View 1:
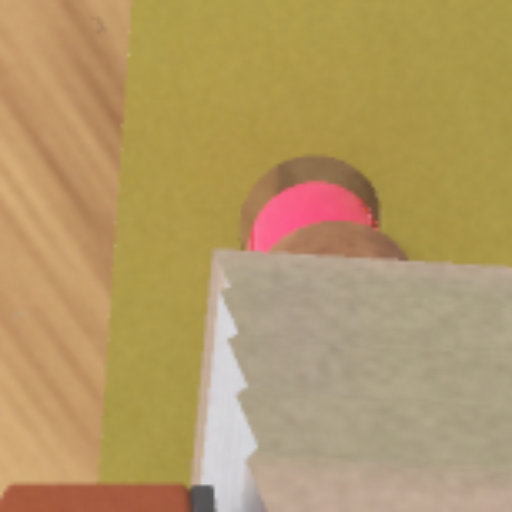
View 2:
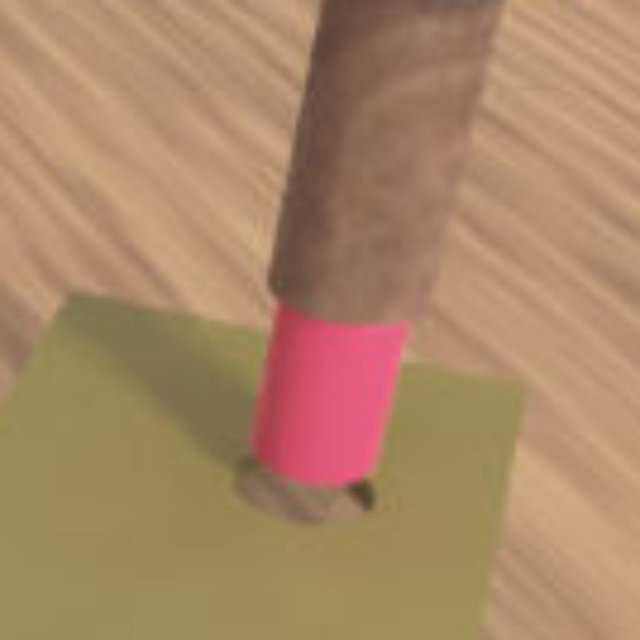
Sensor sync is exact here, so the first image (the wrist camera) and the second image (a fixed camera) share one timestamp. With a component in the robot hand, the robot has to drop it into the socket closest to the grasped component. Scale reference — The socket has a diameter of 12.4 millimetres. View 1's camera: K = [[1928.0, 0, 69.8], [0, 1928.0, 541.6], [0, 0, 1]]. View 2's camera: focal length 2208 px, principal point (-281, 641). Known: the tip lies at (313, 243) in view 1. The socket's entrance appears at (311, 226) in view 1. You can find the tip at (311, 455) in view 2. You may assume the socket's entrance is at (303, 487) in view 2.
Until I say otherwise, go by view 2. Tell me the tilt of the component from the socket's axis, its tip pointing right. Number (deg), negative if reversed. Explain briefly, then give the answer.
Tip at (311, 455)
30 mm back along its center line: (384, 125)
If it were straight, that would be at (389, 129)
The difference has a component of 6.1 px left
At about 13.04 px/mm, that's 6.1 / 13.04 = 0.5 mm
Its back end leans asin(0.5 / 30) = 1° that way, so its tip points right
Answer: +1
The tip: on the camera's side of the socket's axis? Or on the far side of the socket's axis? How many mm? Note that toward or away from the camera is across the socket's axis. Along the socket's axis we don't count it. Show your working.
View 2: tip at (311, 455), socket at (303, 487)
View 1: tip at (313, 243), socket at (311, 226)
Let g be the gap along the axis, d the offset away from view 2's camera, and s the offset to the right in view 2
s ≈ 0.0 mm
In view 2 it looks 2.9 mm out along the axis: 0.87 g + 0.5 d = 2.9
In view 1 it looks 1.4 mm out along the axis: 0.28 g + 0.91 d - 0.31 s = 1.4
Solving: g = 3.0 mm, d = 0.6 mm
Answer: Far side, 0.6 mm
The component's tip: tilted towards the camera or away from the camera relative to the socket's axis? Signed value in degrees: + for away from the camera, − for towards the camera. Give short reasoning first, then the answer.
If it were straight, the component would be seen about 61° from end-on
It's seen about 62° from end-on
Its back end leans 62 - 61 = 1° away from the camera, so its tip points towards the camera
Answer: -1
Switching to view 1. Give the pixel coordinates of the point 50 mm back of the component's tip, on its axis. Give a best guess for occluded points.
(389, 486)
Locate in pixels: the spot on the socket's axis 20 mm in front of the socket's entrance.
(331, 297)
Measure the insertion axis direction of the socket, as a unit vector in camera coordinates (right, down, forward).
[0.04, -0.42, 0.91]
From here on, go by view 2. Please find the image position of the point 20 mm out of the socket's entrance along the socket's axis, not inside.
(352, 281)
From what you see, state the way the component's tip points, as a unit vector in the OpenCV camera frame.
[-0.04, 0.82, 0.57]
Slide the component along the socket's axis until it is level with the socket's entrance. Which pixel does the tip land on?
(304, 484)
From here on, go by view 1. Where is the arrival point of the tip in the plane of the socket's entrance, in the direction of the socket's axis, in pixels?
(310, 233)
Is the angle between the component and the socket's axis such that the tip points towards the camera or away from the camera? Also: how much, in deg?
Towards, 1°
